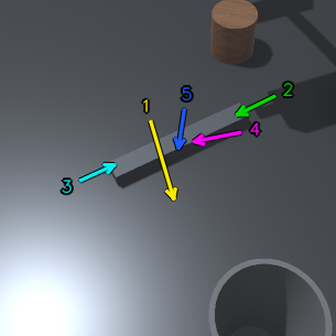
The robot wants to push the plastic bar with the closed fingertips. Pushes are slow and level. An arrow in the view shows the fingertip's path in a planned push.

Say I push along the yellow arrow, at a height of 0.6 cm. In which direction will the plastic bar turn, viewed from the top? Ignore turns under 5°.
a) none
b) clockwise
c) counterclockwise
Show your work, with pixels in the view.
The push goes from (150, 121) to (173, 198).
In the view, it goes mostly down.
The center of mass is at (181, 142).
The push's line passes left of the center of mass.
Pushing down, left of the center of mass, turns it counterclockwise.
Answer: c
